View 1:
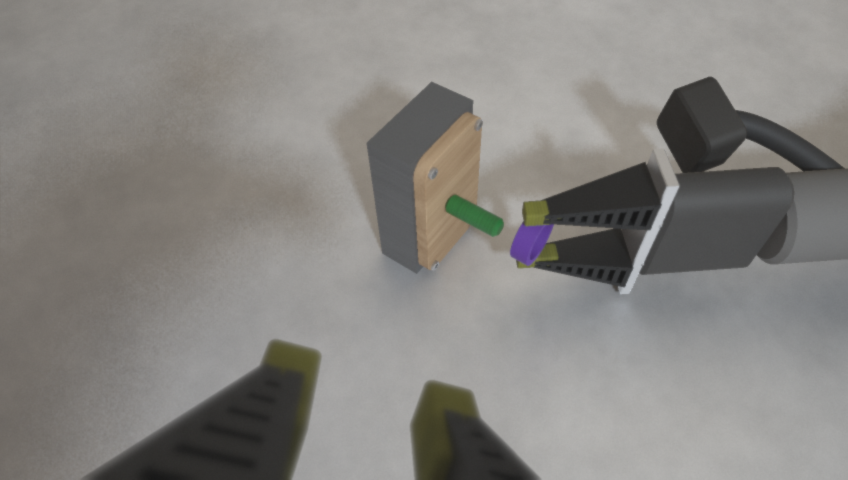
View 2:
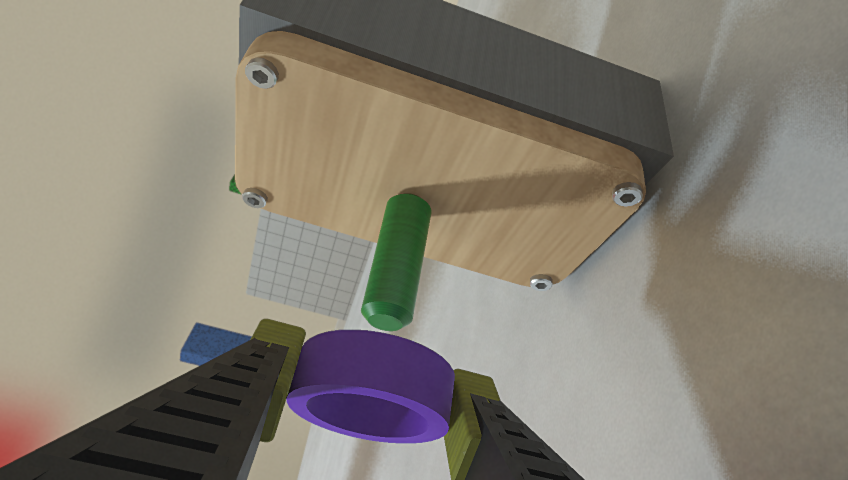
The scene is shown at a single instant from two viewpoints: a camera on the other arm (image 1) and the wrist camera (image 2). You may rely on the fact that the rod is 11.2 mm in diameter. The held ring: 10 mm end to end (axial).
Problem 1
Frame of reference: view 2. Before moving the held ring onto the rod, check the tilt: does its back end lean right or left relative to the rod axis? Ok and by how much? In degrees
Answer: 0 degrees

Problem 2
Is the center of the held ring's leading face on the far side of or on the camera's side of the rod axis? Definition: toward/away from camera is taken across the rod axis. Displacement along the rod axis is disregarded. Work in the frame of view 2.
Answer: camera's side

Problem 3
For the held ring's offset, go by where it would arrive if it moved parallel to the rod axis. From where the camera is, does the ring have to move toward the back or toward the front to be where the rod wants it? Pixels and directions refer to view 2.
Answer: back

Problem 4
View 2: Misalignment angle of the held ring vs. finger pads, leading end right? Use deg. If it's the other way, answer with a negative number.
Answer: 0

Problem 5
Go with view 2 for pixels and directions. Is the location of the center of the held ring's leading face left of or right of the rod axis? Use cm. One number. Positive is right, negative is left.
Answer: 0.0

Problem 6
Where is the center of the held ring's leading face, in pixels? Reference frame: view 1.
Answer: (524,232)

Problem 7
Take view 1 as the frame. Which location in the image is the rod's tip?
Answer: (500,229)

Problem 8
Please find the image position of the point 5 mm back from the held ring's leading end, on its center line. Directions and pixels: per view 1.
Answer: (532,236)

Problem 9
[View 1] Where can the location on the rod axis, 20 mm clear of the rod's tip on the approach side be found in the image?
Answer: (533,246)

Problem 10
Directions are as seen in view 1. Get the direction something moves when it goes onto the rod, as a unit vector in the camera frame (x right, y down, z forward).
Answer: [-0.81, -0.46, 0.36]

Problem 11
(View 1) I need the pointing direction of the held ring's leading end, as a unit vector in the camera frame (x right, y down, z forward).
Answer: [-0.81, -0.46, 0.36]

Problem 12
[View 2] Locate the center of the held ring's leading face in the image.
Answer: (378,365)

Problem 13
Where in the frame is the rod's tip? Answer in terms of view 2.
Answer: (385,322)

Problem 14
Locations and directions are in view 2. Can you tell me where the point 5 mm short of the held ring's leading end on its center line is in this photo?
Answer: (372,390)

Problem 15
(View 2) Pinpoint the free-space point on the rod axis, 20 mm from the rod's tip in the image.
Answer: (365,417)

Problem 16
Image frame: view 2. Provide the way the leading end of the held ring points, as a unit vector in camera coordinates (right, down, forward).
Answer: [0.14, -0.80, 0.59]

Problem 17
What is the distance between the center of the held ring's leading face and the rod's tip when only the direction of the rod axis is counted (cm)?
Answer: 1.1 cm

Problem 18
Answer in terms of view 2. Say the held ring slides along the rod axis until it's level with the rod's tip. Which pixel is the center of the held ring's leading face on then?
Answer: (389,312)

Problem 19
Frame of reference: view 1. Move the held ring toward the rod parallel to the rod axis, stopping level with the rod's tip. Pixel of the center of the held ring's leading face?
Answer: (505,222)
